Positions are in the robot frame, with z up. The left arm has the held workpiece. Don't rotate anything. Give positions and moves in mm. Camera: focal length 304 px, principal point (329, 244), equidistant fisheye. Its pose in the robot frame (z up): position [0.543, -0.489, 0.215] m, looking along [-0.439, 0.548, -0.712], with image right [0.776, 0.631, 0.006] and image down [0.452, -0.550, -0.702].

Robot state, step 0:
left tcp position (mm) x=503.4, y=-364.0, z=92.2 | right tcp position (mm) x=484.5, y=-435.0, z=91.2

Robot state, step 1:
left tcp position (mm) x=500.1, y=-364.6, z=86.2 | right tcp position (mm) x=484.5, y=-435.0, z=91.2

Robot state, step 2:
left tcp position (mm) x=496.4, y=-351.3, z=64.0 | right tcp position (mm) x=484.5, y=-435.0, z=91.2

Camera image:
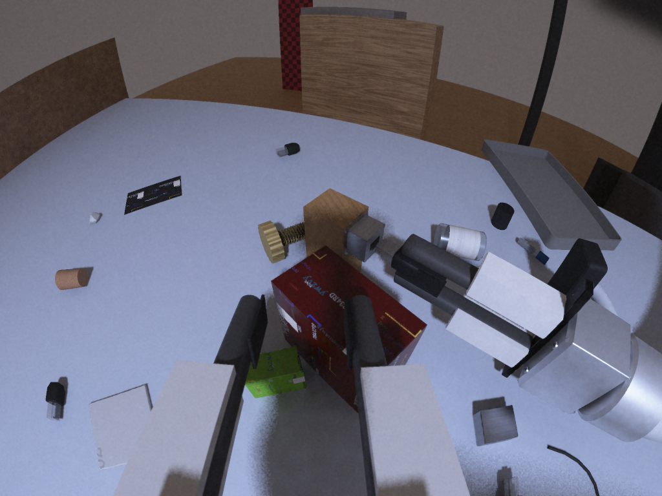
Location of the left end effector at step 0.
x=503.4, y=-364.0, z=92.2
